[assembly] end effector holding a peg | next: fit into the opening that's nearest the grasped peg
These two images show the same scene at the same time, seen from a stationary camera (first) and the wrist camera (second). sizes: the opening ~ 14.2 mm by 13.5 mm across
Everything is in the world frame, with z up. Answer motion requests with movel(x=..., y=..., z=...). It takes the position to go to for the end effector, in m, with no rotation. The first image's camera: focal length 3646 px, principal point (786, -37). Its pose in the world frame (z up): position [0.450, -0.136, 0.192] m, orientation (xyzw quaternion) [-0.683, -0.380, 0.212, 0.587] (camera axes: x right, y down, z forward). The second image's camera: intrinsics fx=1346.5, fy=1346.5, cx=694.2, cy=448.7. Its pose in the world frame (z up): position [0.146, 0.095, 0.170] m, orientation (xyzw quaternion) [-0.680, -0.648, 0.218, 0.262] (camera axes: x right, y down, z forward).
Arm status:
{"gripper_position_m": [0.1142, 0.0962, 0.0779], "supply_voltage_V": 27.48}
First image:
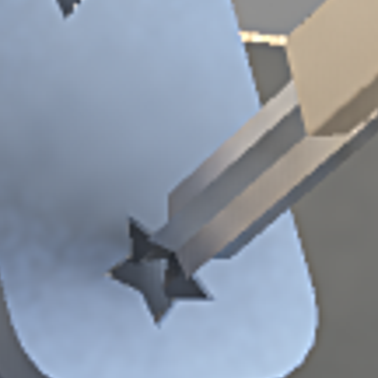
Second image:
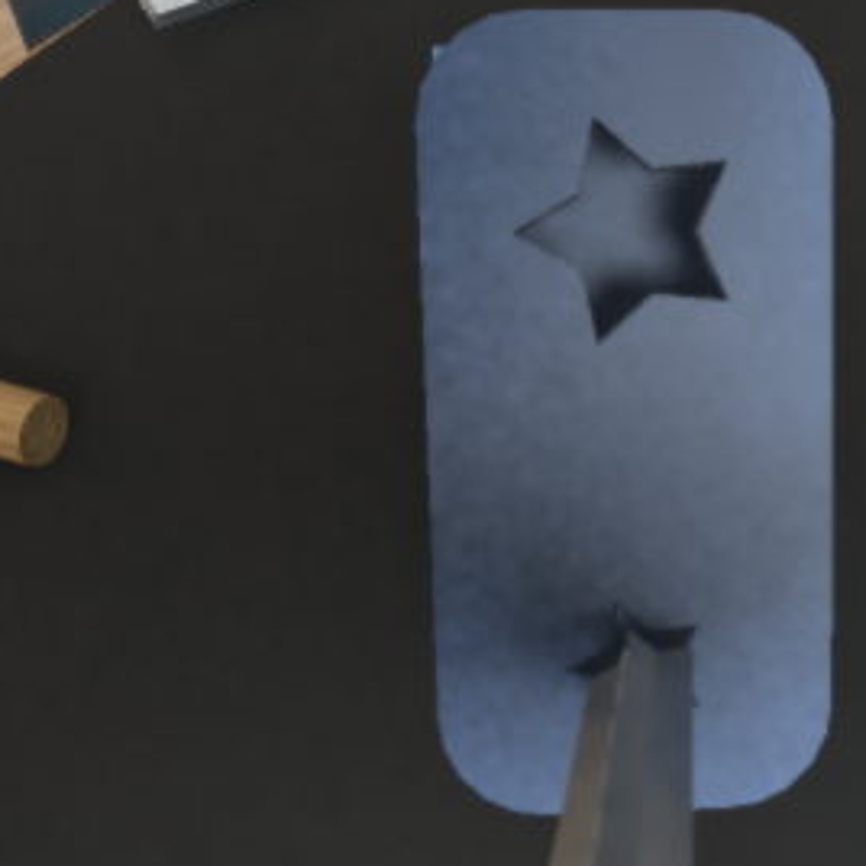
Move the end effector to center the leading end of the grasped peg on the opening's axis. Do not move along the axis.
movel(x=0.1150, y=0.0957, z=0.0771)
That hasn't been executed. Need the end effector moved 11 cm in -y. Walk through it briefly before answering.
Now at [0.1142, 0.0962, 0.0779]
Move by [0.0000, -0.1100, 0.0000]
x: 0.1142 + 0.0000 = 0.1142
y: 0.0962 - 0.1100 = -0.0138
z: 0.0779 + 0.0000 = 0.0779
So: movel(x=0.1142, y=-0.0138, z=0.0779)
